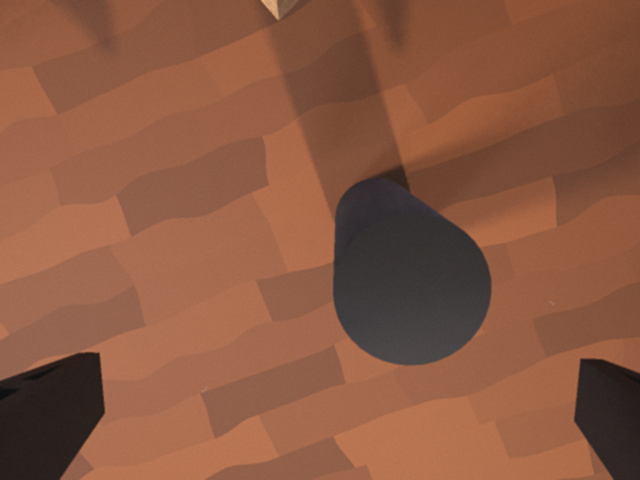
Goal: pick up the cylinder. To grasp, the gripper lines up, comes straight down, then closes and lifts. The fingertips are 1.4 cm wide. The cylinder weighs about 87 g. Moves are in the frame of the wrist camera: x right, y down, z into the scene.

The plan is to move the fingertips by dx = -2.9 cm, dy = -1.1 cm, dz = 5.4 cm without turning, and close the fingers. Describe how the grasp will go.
A finger hits the cylinder on the way in.
